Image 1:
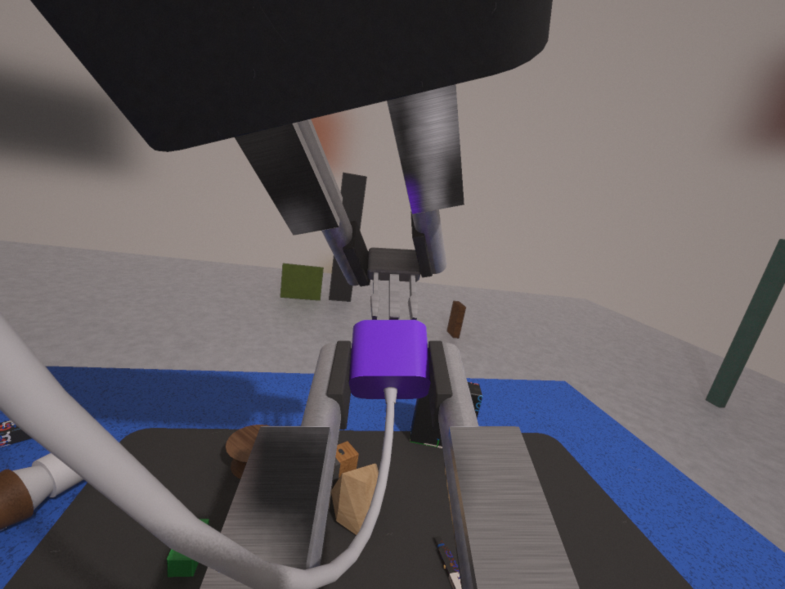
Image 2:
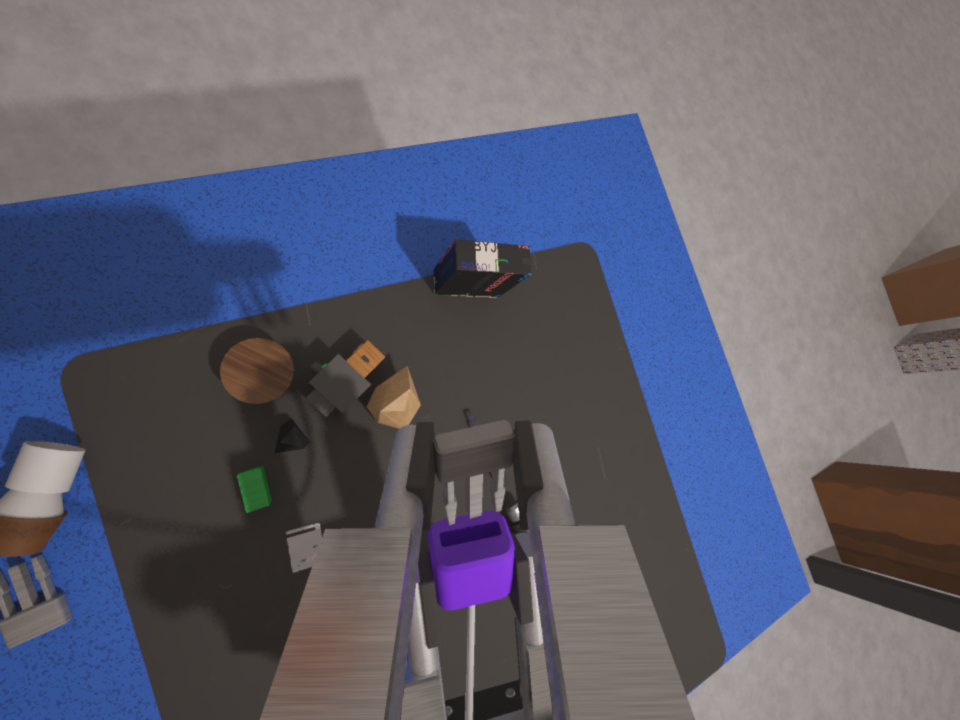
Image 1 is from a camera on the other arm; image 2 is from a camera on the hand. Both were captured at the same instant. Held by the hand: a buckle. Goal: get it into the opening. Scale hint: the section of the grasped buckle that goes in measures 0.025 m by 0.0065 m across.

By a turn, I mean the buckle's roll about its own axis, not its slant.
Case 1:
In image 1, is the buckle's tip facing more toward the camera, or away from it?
toward

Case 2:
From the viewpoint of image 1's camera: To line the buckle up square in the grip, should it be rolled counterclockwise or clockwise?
counterclockwise

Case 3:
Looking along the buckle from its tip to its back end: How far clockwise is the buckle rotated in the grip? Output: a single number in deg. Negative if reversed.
18

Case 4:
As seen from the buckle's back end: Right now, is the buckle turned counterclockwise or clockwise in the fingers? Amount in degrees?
counterclockwise, 18 deg

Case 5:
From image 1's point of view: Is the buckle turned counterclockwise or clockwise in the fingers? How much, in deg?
clockwise, 18 deg
